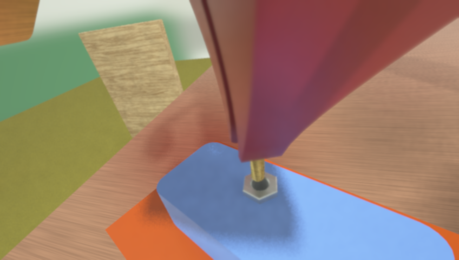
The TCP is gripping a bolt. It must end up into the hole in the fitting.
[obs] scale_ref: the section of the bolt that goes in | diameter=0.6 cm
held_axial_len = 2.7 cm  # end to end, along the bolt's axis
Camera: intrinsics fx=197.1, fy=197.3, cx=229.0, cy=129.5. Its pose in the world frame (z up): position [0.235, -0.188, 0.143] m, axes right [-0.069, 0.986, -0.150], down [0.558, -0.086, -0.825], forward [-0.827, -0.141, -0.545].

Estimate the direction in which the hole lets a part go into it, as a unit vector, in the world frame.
[0.00, 0.00, -1.00]
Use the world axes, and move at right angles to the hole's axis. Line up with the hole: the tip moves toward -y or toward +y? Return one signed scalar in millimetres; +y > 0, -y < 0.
0.7
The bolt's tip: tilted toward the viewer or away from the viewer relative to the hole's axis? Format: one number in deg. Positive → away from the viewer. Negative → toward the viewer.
10
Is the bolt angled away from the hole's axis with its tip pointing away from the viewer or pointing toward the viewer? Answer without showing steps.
away
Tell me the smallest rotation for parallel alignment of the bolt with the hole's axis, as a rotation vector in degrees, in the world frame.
[3, -10, 0]
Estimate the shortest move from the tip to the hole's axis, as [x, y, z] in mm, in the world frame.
[2.2, 0.7, 0.0]
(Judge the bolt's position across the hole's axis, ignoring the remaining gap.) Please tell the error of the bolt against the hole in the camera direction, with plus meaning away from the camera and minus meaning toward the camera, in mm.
+2.2 mm
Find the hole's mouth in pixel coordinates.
(259, 183)
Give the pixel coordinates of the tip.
(257, 175)
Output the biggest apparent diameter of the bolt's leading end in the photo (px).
13
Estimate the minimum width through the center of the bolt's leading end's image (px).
11
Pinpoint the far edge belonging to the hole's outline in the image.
(259, 176)
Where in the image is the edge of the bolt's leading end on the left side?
(251, 176)
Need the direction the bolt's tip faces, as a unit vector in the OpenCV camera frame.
[0.11, 0.72, 0.69]
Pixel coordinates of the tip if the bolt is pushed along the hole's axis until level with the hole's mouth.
(258, 179)
